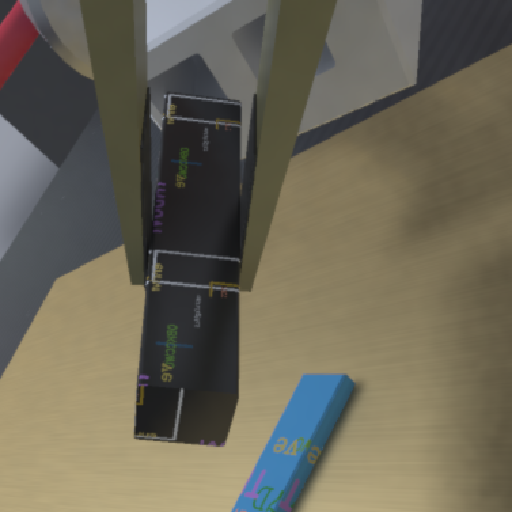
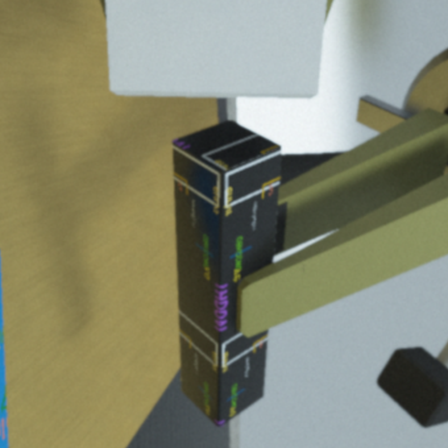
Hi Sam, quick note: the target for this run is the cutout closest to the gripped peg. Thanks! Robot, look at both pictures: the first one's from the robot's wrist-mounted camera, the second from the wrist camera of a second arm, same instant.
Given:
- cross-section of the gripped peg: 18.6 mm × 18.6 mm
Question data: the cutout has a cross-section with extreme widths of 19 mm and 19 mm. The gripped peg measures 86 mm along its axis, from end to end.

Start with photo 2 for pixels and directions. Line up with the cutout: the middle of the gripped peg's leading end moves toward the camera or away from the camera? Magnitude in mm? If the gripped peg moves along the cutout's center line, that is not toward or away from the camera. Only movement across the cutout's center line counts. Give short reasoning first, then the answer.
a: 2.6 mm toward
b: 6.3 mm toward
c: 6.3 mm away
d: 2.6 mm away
Photo 2: tip at [226, 143], cutout at [230, 83]
Photo 1: tip at [199, 132], cutout at [189, 99]
Let g be the gap along the axis, d the offset away from photo 2's camera, and s the offset to the right in photo 2
s ≈ -0.3 mm
In photo 2 it looks 13.5 mm out along the axis: 0.98 g - 0.21 d = 13.5
In photo 1 it looks 4.4 mm across the axis (right is positive): 0.66 d - 0.75 s = 4.4
Solving: g = 15.1 mm, d = 6.3 mm
Answer: b

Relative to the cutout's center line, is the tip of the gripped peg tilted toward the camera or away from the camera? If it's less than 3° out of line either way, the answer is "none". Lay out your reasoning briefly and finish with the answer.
Tip at [226, 143]
50 mm back along its center line: [223, 305]
If it were straight, that would be at [221, 325]
The difference has a component of 17.4 px away from the camera
At about 2.03 px/mm, that's 17.4 / 2.03 = 8.6 mm
Its rear end leans asin(8.6 / 50) = 10° that way, so its tip points toward the camera
Answer: Toward

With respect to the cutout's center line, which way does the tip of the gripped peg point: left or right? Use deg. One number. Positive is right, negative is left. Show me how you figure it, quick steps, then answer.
Tip at [226, 143]
50 mm back along its center line: [223, 305]
If it were straight, that would be at [221, 325]
The difference has a component of 1.5 px right
At about 3.7 px/mm, that's 1.5 / 3.7 = 0.4 mm
Its rear end leans asin(0.4 / 50) = 0° that way
Answer: 0

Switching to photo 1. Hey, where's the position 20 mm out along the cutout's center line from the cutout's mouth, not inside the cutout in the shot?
[175, 155]

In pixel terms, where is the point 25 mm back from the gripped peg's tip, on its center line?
[195, 200]

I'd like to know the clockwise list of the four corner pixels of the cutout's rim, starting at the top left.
[139, 85], [198, 51], [238, 113], [181, 141]

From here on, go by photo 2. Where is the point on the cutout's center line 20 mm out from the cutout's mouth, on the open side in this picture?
[227, 172]

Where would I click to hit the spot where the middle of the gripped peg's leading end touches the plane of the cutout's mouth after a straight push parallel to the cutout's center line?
[228, 77]

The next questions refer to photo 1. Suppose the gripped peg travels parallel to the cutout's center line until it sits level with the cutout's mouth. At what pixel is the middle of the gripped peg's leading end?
[209, 90]

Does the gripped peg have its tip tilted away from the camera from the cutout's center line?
Yes

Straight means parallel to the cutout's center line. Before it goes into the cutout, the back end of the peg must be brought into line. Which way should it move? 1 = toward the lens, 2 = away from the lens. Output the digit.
2
